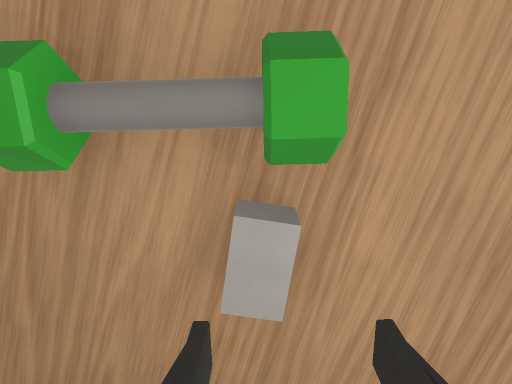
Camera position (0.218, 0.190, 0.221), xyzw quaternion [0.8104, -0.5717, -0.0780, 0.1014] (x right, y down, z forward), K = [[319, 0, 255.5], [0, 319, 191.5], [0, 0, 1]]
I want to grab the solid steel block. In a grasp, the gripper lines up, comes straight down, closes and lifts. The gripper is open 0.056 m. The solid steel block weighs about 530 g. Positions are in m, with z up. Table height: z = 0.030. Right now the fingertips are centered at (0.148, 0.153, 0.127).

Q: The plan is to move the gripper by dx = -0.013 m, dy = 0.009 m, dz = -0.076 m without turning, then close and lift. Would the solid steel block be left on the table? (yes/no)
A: no

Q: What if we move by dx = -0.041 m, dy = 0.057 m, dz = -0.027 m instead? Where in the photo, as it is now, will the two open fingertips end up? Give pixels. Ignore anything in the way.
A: (70, 336) and (195, 335)

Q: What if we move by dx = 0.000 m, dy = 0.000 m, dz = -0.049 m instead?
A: (225, 272) and (339, 271)

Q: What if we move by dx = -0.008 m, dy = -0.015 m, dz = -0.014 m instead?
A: (245, 345) and (386, 344)
